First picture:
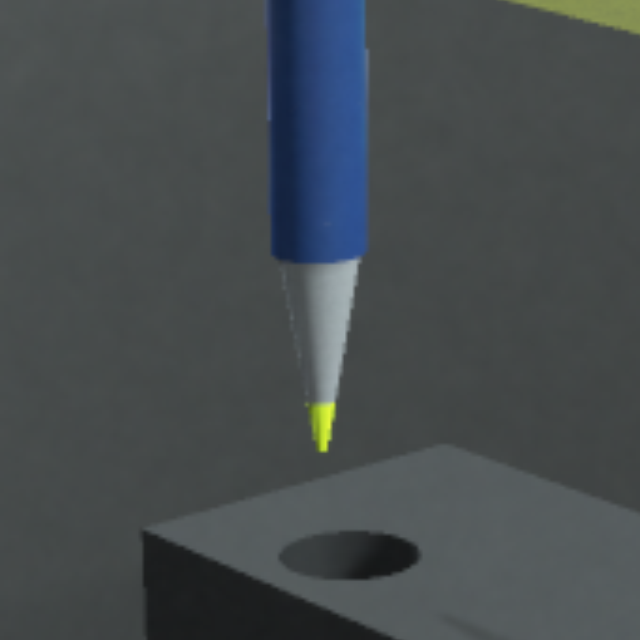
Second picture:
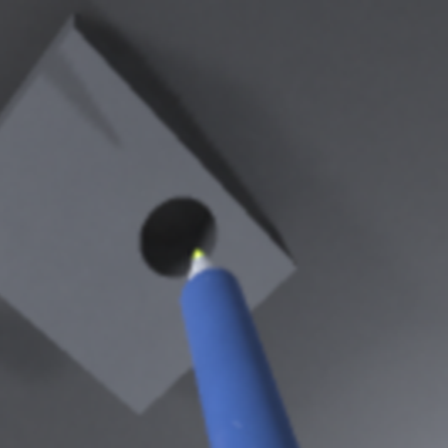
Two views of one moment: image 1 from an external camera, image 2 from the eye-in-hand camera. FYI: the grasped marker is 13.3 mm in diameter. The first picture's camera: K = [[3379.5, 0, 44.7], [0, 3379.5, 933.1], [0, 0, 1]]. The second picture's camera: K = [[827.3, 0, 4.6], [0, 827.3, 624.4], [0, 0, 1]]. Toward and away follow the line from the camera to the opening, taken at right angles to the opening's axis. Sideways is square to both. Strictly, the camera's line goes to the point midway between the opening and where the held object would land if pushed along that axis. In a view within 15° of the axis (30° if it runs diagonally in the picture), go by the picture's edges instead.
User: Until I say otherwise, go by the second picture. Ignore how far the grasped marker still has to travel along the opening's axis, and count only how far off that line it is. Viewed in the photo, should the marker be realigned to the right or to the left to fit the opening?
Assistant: Left
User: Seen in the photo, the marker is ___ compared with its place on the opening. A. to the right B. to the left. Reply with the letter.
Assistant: A
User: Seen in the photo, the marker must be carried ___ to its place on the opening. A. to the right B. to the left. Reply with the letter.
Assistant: B
